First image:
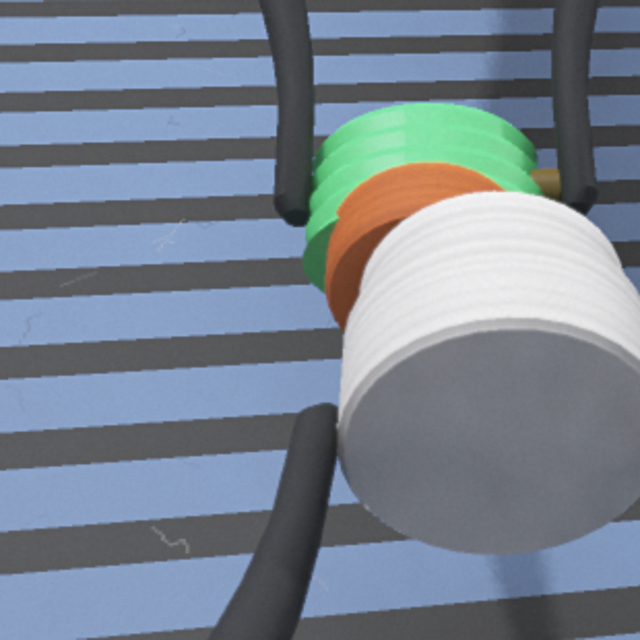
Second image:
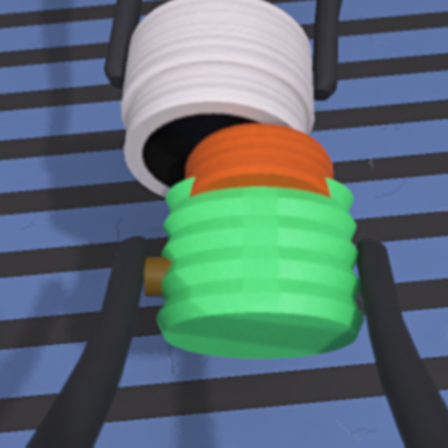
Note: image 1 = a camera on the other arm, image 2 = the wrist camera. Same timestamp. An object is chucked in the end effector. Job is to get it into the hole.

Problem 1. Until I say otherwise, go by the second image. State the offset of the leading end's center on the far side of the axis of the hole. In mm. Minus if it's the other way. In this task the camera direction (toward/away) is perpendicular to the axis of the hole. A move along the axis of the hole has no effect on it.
-0.2
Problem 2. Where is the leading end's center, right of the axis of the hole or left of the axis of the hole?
right
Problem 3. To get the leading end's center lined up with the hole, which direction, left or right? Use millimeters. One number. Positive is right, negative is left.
-7.5
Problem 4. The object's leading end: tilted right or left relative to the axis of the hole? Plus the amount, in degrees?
left, 0.4°
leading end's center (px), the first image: (430, 294)
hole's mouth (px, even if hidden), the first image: (493, 300)
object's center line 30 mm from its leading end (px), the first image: (425, 158)
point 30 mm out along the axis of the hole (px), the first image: (481, 162)
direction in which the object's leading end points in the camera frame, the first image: [0.07, 0.57, -0.82]
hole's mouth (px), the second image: (216, 158)
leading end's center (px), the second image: (259, 165)
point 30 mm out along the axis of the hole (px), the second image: (208, 322)
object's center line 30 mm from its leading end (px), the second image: (260, 332)
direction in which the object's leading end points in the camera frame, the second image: [0.01, -0.78, 0.62]
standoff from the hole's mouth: 1.4 mm
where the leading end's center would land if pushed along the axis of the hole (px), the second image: (259, 159)
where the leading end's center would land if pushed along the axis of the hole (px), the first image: (430, 302)
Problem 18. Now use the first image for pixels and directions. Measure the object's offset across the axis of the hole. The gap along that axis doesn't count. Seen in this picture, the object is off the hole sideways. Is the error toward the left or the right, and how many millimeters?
Toward the left, 7.5 mm
